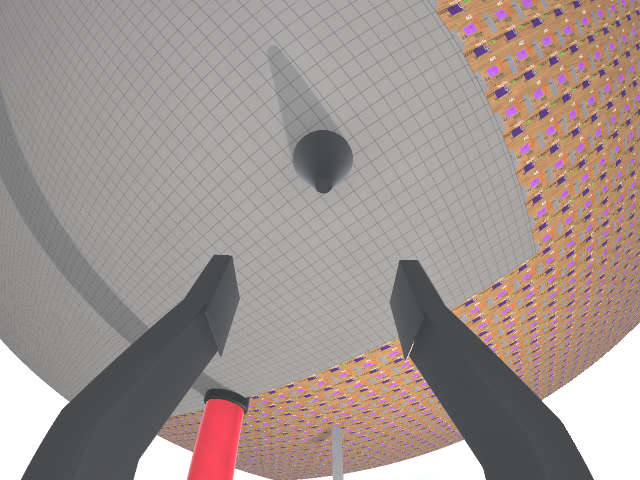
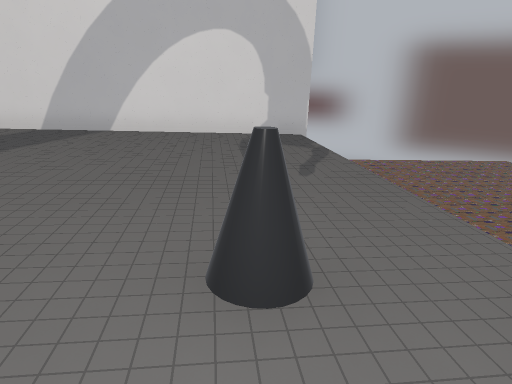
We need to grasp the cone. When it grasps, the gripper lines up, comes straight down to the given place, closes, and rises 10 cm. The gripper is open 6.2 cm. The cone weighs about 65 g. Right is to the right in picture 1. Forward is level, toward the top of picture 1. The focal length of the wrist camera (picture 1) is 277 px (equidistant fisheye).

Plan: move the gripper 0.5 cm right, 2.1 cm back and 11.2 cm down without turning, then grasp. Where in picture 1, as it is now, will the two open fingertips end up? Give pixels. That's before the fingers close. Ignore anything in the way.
[284, 210] and [364, 212]

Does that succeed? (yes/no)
no
